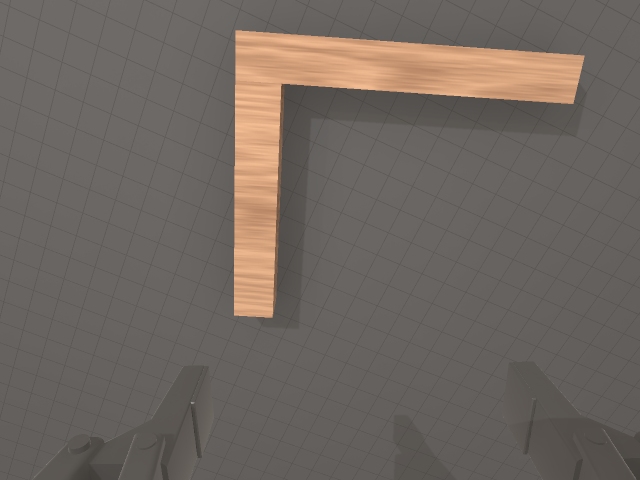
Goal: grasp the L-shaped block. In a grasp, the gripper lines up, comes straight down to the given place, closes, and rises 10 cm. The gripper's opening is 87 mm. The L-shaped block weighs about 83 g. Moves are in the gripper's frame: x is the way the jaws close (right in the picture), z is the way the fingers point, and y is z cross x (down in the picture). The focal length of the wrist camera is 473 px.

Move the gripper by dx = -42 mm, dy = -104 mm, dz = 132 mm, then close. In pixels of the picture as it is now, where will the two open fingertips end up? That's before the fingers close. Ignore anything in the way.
(164, 40) and (343, 38)

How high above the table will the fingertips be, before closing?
6 mm

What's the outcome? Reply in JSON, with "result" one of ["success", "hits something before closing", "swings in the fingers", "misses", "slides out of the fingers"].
{"result": "hits something before closing"}
